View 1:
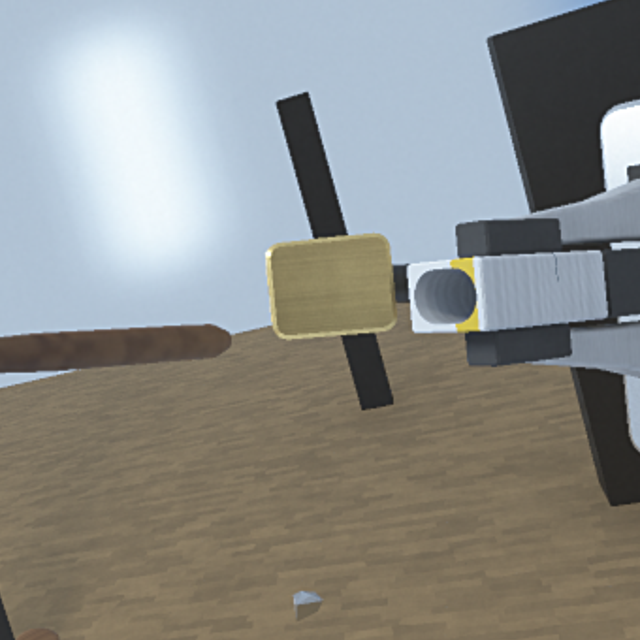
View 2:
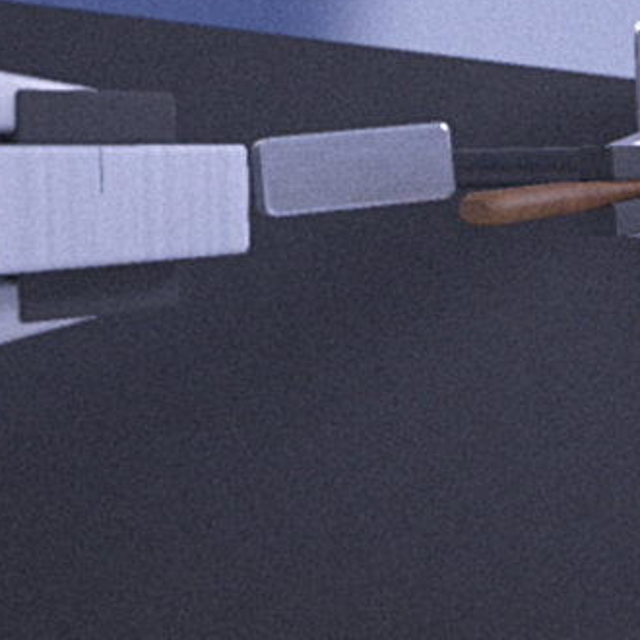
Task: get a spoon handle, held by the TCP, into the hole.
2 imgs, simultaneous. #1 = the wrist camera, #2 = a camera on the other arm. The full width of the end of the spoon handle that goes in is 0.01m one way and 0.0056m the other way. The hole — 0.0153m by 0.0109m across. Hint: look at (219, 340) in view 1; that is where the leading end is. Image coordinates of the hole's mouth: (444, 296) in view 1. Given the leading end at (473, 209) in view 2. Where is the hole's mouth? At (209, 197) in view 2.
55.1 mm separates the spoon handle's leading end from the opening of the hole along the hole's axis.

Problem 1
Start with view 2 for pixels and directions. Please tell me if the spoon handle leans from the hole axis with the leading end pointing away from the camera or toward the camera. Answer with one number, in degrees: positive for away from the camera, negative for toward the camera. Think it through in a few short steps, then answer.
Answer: Leading end at (473, 209)
50 mm back along its center line: (602, 192)
If it were straight, that would be at (638, 198)
The difference has a component of 33.1 px away from the camera
At about 4.24 px/mm, that's 33.1 / 4.24 = 7.8 mm
Its back end leans asin(7.8 / 50) = 9° that way, so its leading end points toward the camera
Answer: -9
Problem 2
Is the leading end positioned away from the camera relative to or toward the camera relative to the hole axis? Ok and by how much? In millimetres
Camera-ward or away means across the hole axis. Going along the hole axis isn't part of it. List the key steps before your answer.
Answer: View 2: leading end at (473, 209), hole at (209, 197)
View 1: leading end at (219, 340), hole at (444, 296)
Let g be the gap along the axis, d the offset away from view 2's camera, and s the offset downward in view 2
s ≈ 4.2 mm
In view 2 it looks 45.4 mm out along the axis: 0.83 g - 0.55 d + 0.01 s = 45.4
In view 1 it looks 36.1 mm out along the axis: 0.66 g - 0.75 d + 0.06 s = 36.1
Solving: g = 55.1 mm, d = 0.7 mm
Answer: 0.7 mm away
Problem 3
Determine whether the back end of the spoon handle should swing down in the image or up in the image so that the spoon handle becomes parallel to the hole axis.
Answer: down
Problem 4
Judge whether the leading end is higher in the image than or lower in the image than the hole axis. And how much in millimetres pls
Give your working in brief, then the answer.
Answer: Leading end at (473, 209), hole at (209, 197)
Gap along the axis ≈ 55.1 mm
Pushed straight in, it lands at (207, 227)
Its miss has a component of 30.3 px down in the image
Scale that way ≈ 7.22 px/mm
Offset = 30.3 / 7.22 = 4.2 mm
Answer: 4.2 mm lower
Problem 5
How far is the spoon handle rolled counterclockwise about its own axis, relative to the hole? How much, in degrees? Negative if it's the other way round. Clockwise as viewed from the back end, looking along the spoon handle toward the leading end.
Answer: -1
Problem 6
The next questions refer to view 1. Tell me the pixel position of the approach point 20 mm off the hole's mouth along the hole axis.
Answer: (368, 302)
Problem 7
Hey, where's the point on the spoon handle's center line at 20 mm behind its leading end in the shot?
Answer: (127, 346)
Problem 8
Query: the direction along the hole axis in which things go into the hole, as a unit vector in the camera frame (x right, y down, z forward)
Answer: [0.89, -0.05, 0.46]
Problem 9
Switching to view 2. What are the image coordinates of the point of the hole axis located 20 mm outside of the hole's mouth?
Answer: (320, 192)
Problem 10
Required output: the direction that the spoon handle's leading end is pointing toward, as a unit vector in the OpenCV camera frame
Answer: [-0.68, 0.04, -0.73]
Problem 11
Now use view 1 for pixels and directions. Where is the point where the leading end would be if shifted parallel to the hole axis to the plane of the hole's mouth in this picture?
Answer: (449, 318)
